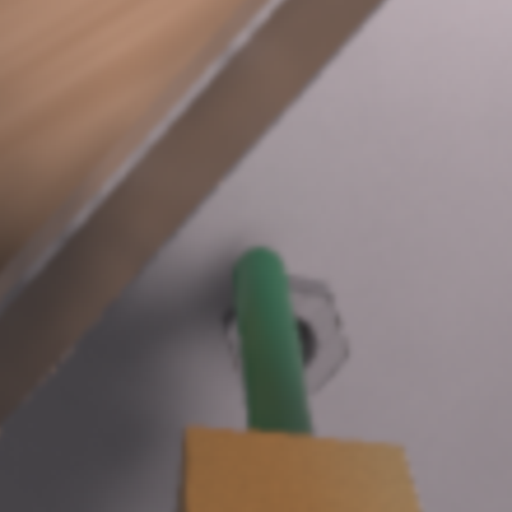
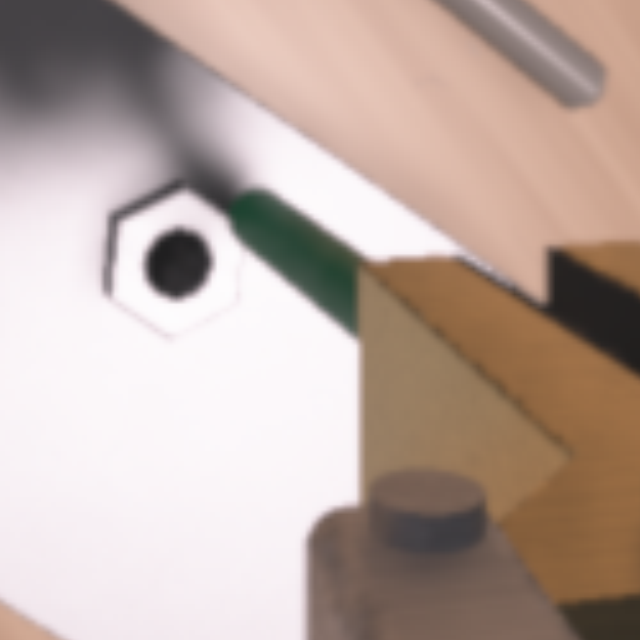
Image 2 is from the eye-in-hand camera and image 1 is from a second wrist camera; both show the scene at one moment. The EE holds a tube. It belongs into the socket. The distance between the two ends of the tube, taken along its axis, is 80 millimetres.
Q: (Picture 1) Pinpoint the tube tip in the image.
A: (259, 274)
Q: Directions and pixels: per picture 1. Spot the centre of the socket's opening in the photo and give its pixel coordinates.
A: (286, 344)
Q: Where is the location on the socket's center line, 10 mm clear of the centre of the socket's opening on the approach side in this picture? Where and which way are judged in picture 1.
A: (292, 392)
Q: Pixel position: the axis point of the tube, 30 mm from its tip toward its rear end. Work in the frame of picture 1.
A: (278, 415)
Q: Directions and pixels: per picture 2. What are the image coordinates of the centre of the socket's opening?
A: (178, 263)
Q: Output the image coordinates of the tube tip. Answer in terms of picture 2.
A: (257, 218)
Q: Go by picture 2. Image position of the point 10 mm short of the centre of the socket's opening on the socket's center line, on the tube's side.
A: (206, 291)
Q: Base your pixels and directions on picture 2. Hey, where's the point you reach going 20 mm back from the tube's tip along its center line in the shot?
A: (330, 273)
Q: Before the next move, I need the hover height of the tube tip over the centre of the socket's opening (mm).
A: 0.2 mm
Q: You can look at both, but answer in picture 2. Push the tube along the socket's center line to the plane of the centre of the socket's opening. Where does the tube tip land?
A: (257, 218)
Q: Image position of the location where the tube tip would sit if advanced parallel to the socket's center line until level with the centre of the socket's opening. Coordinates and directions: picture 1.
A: (259, 273)
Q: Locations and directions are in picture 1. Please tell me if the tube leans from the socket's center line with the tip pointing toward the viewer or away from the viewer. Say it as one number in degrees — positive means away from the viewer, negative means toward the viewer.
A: 1
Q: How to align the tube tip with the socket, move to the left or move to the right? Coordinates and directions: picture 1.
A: right
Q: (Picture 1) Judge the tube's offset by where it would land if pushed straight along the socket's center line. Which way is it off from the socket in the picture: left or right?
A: Left
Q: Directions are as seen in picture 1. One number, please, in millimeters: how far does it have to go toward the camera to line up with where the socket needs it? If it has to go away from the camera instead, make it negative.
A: -8.4 mm
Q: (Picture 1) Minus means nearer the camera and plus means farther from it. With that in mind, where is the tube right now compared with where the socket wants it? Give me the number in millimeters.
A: -8.4 mm
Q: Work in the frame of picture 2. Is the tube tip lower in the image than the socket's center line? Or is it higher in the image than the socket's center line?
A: higher
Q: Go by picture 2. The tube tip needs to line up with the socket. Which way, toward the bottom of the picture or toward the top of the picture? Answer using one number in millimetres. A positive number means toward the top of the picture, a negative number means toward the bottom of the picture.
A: -3.9
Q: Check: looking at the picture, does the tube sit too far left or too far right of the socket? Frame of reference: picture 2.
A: Too far right
